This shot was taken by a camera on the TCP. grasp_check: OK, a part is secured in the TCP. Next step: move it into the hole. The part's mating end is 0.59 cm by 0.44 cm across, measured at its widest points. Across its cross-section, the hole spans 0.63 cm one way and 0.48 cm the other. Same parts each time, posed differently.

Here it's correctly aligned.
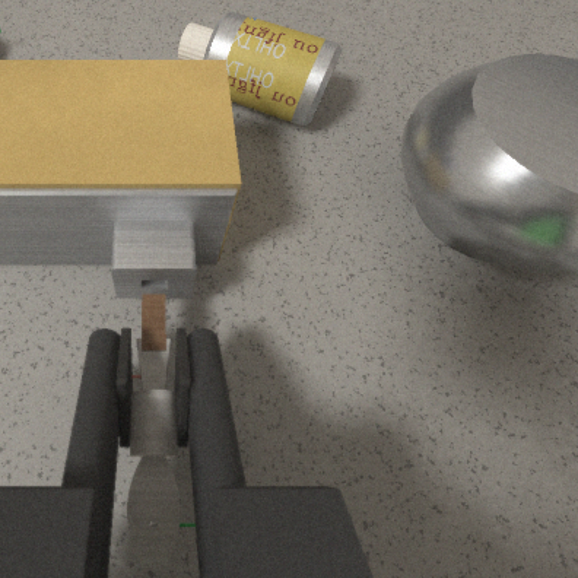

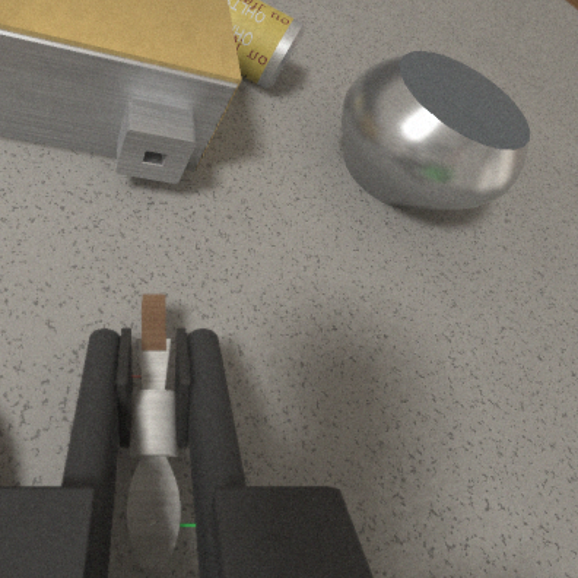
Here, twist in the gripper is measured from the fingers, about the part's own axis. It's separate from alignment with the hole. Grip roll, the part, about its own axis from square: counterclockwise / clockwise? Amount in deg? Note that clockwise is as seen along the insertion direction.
0°

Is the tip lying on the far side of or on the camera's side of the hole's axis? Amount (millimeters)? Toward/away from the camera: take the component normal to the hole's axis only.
Far side, 5 mm

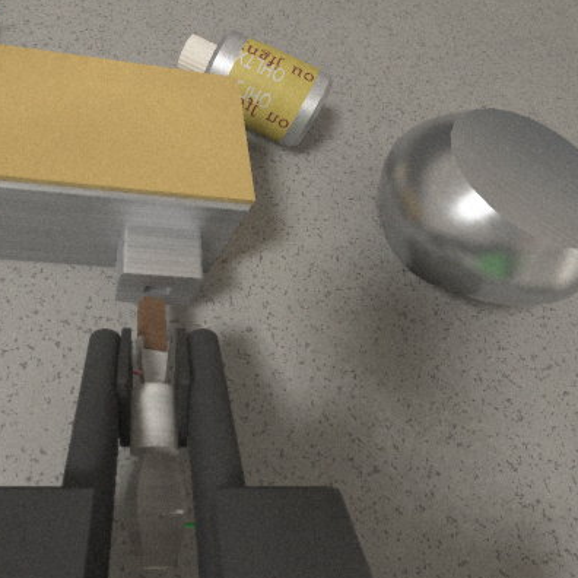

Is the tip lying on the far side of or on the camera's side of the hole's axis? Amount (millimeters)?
Far side, 1 mm

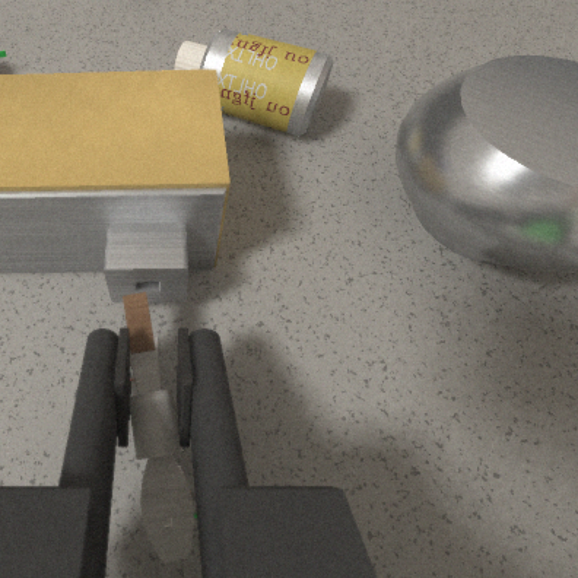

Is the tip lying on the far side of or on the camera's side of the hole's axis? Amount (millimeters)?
Camera's side, 2 mm

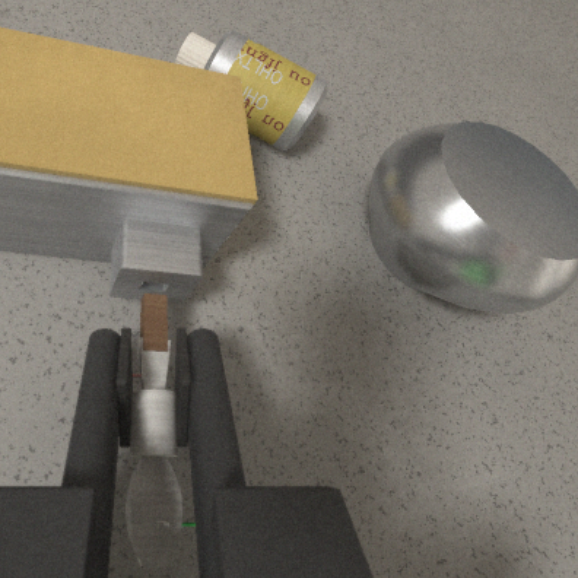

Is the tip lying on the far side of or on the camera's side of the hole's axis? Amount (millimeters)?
0 mm

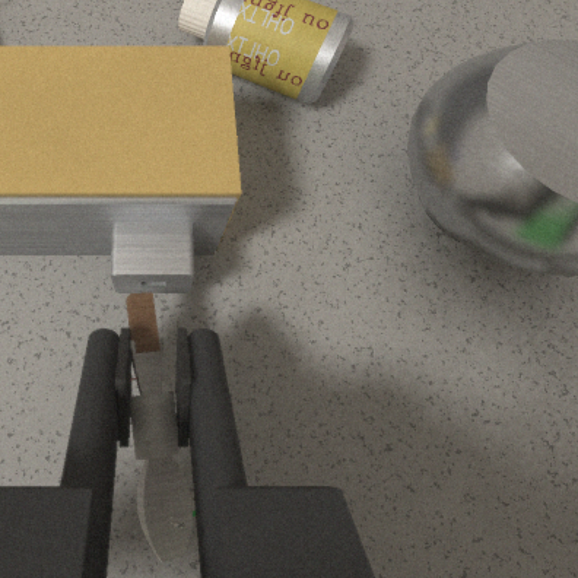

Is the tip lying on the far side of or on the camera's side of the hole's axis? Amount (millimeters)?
Camera's side, 5 mm

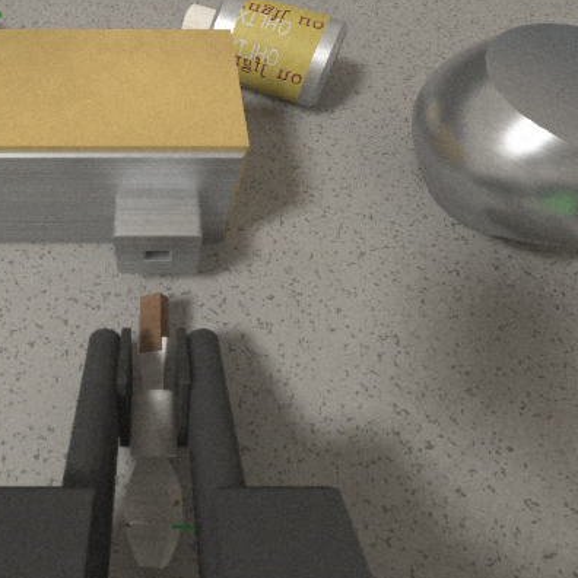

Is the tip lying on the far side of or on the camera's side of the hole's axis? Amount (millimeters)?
Far side, 8 mm

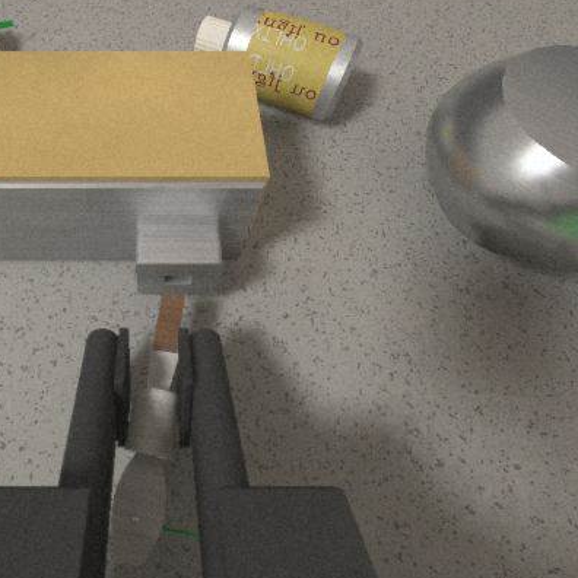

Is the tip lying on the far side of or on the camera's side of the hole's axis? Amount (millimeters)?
Far side, 3 mm
